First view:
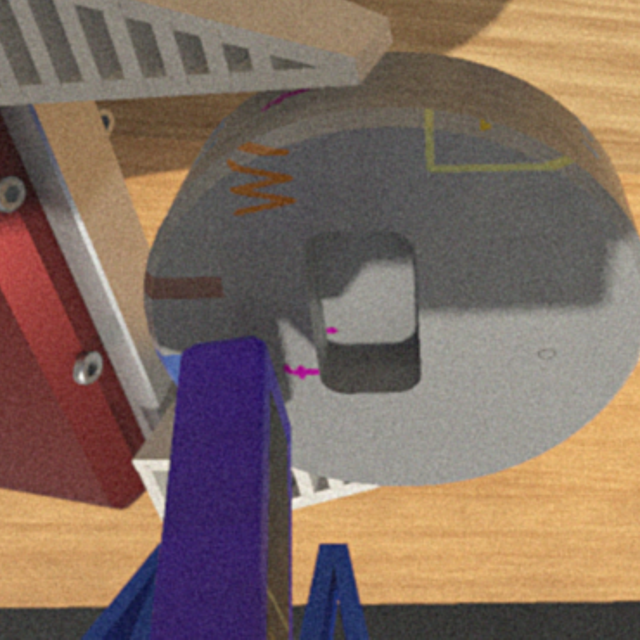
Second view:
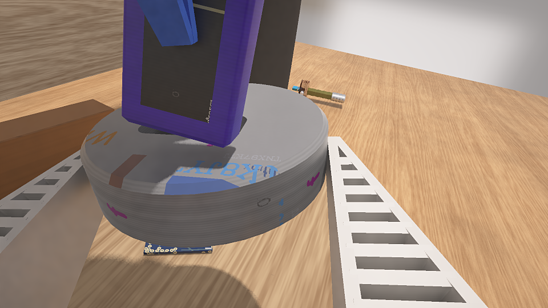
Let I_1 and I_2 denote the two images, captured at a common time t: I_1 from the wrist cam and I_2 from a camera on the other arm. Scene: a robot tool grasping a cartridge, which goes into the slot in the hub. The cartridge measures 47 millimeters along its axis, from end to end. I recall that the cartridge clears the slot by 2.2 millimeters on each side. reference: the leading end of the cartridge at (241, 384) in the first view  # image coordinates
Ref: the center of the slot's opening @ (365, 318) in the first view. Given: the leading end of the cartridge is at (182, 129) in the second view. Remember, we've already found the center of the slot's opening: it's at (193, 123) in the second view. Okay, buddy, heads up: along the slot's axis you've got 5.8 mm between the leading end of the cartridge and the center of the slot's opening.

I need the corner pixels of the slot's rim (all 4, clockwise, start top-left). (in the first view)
(299, 232), (414, 230), (422, 392), (322, 394)
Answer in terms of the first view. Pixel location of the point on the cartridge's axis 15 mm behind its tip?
(235, 511)
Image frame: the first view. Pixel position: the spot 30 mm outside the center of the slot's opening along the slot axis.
(335, 553)
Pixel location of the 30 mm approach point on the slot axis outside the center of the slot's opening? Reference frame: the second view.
(170, 1)
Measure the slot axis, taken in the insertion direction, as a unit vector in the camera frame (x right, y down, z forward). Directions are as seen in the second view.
[0.04, 0.86, 0.51]
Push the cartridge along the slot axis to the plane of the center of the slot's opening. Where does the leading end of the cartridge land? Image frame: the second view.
(186, 152)
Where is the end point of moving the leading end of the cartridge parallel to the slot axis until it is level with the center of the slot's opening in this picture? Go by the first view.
(251, 348)
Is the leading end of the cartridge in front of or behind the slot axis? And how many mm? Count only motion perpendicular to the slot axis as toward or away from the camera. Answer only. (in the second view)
15.6 mm in front
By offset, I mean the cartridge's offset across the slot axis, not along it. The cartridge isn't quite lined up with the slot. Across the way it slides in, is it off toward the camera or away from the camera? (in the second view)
toward
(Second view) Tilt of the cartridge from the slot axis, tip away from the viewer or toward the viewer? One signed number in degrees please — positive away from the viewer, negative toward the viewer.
-1
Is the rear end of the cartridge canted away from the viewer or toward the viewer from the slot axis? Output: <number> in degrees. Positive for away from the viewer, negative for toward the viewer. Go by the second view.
1
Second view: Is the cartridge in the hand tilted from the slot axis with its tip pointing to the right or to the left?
Left
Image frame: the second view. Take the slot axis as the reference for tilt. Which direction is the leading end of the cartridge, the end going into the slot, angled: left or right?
left
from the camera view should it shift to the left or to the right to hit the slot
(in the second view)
to the right
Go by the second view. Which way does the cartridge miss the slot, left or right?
left
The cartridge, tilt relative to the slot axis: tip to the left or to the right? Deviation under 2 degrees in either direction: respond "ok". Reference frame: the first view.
Left
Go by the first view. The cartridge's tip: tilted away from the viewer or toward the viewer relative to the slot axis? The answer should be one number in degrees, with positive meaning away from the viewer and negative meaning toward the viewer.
-11
